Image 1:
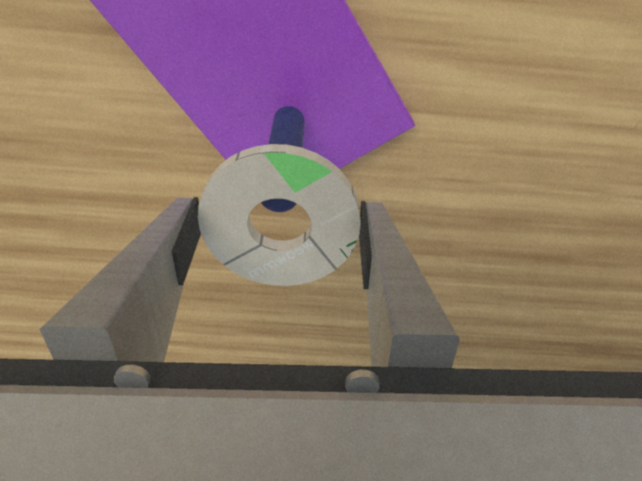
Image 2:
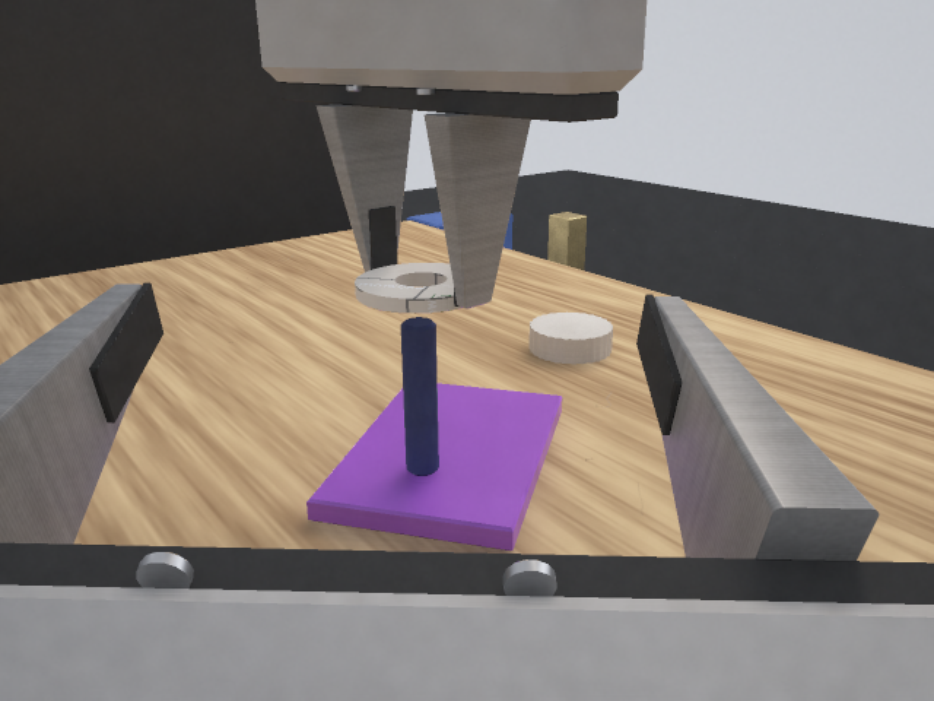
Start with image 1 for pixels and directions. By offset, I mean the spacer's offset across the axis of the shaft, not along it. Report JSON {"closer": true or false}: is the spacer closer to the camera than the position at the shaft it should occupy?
{"closer": true}
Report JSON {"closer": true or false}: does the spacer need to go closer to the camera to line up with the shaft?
{"closer": false}
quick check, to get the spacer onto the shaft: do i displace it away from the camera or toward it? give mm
away from the camera, 0.7 mm
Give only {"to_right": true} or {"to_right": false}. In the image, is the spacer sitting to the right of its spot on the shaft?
{"to_right": true}
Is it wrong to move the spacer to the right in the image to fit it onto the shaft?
Yes
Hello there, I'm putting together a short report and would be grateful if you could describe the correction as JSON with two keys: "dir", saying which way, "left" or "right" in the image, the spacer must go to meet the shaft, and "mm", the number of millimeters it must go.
{"dir": "left", "mm": 1.3}
